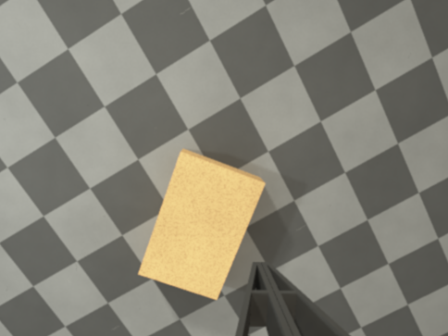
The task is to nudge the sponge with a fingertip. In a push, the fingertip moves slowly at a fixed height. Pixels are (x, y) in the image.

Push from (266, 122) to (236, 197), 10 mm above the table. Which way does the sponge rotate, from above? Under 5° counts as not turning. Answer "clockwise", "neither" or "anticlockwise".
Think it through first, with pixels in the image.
In the image, it goes mostly down.
The center of mass is at (200, 224).
The push's line passes right of the center of mass.
Pushing down, right of the center of mass, turns it clockwise.
Answer: clockwise
